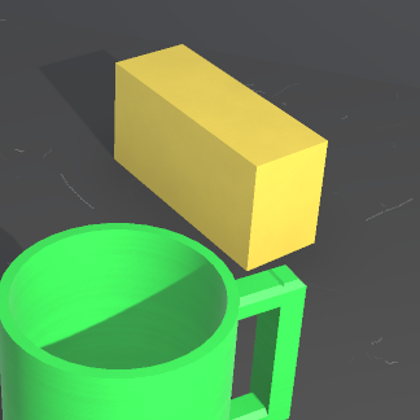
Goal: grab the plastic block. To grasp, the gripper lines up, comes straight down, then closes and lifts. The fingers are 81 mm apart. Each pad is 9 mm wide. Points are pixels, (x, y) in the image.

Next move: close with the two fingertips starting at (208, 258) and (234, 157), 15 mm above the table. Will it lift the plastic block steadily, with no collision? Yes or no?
No
